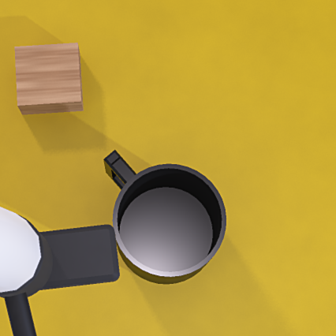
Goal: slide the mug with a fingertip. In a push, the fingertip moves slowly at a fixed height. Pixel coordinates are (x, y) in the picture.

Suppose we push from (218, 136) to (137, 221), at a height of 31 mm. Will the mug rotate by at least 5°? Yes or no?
Yes
